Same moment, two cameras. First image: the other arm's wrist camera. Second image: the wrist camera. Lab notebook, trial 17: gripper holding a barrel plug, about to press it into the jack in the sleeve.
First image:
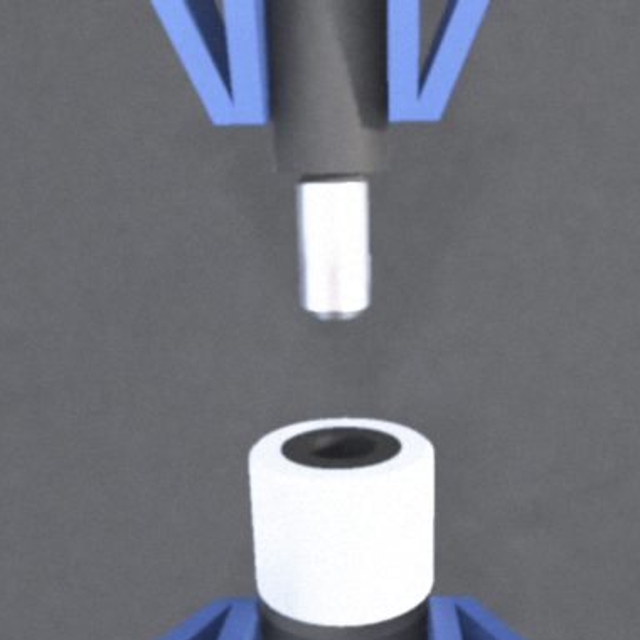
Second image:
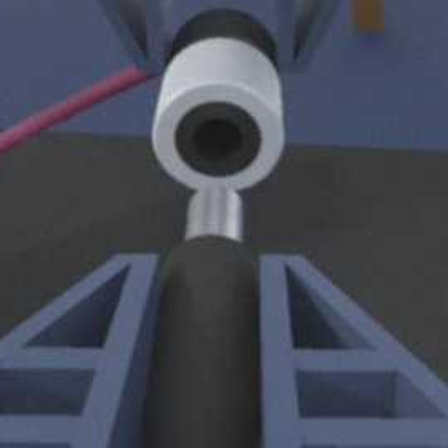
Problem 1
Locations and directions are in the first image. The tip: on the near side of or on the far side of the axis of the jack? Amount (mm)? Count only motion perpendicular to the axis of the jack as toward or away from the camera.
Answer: 1.4 mm to the far side
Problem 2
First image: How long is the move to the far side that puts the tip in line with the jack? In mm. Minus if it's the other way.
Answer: -1.4
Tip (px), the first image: (335, 314)
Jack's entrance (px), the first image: (341, 446)
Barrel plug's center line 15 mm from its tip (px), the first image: (330, 115)
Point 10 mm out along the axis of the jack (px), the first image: (338, 327)
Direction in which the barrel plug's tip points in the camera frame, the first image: [0.02, 0.95, 0.31]
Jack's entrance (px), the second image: (217, 139)
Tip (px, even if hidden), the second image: (216, 204)
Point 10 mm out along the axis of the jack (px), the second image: (214, 188)
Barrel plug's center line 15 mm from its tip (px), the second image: (209, 304)
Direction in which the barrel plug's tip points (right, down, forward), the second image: [0.01, -0.40, 0.92]
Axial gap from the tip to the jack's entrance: 10.8 mm
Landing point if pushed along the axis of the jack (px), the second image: (220, 150)
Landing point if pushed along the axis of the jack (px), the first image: (339, 441)
